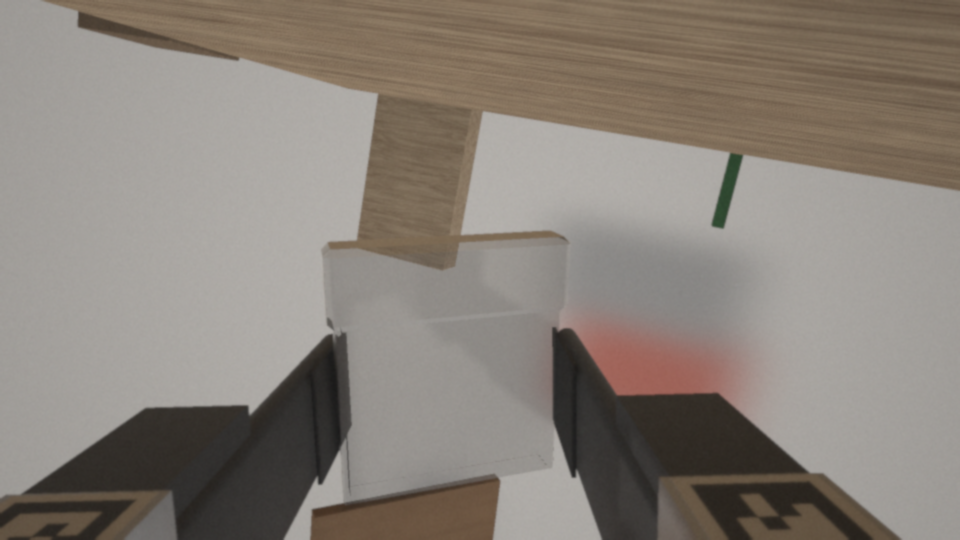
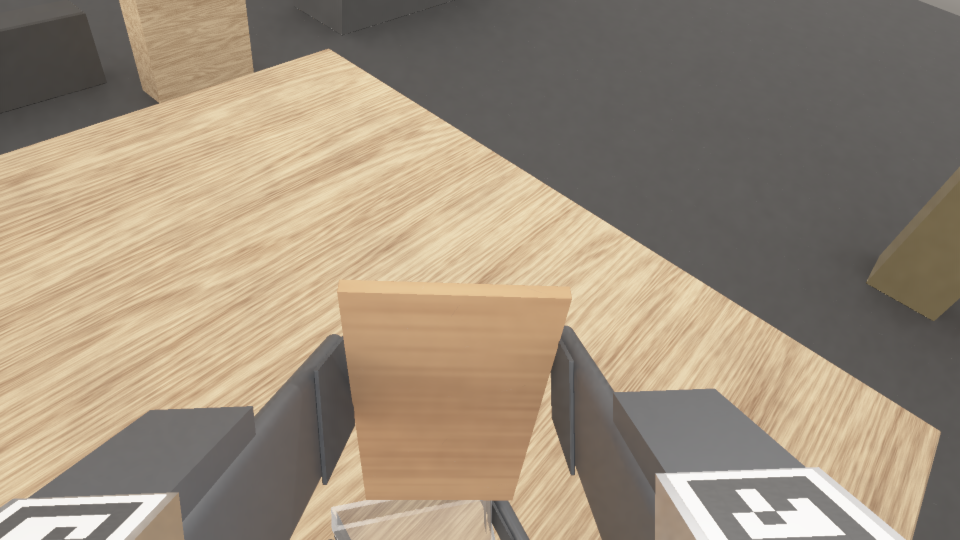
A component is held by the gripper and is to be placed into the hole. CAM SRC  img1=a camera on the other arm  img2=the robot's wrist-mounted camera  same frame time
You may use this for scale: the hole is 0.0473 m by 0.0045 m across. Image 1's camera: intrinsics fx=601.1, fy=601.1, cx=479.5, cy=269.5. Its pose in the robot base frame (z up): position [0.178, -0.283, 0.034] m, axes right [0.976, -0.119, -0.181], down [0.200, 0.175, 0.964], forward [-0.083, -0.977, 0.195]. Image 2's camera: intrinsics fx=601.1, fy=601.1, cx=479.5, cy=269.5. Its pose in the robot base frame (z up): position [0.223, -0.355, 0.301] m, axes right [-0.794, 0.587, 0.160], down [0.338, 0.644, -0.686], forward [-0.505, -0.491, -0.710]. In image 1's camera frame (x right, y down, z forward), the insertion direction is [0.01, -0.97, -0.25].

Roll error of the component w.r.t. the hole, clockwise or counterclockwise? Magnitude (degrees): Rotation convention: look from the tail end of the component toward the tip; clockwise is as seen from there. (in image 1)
clockwise, 9.6 deg
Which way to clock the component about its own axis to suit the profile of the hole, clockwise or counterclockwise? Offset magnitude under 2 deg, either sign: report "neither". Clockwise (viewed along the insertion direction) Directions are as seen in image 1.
counterclockwise
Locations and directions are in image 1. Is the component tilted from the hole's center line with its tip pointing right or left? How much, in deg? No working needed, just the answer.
right, 5.6 deg
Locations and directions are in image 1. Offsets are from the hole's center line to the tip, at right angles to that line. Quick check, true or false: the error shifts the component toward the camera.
True
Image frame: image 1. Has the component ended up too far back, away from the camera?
No
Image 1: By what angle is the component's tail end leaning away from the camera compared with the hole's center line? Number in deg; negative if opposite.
-1.2
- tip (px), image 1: [412, 493]
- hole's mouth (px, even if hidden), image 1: [450, 476]
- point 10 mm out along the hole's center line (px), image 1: [450, 512]
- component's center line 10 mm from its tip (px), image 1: [409, 530]
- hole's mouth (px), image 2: [411, 502]
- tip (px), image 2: [440, 495]
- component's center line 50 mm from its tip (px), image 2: [446, 415]
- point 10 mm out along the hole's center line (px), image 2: [408, 490]
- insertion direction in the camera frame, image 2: [0.02, 0.67, 0.74]
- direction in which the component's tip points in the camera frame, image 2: [-0.08, 0.68, 0.73]
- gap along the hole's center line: 2.4 mm
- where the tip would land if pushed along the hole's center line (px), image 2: [440, 498]
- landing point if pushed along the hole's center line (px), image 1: [412, 484]
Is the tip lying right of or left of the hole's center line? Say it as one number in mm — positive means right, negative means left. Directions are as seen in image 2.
9.2
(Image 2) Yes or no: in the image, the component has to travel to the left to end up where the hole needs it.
Yes
